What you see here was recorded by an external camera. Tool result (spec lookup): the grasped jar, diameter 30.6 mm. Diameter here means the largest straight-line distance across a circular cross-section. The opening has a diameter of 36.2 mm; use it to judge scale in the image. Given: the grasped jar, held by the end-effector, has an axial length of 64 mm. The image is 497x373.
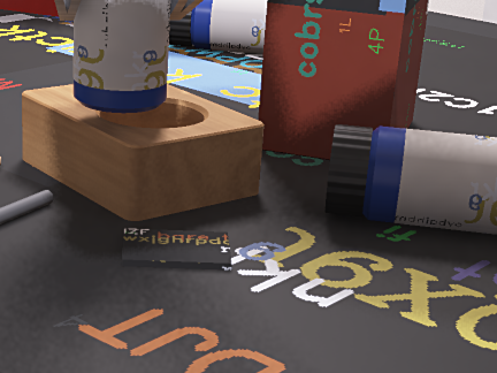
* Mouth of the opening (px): (152, 111)
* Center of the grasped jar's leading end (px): (119, 101)
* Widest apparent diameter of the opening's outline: 105 px
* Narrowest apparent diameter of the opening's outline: 29 px
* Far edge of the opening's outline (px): (151, 97)
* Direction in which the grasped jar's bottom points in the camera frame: [-0.05, 0.91, 0.41]
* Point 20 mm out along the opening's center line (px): (154, 53)
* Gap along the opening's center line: 7 mm
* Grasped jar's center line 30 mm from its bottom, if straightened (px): (122, 9)
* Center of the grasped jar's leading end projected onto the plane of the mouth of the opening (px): (119, 121)
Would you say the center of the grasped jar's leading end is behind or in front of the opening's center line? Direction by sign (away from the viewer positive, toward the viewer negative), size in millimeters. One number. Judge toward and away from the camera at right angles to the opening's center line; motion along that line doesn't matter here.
-13
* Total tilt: 0°
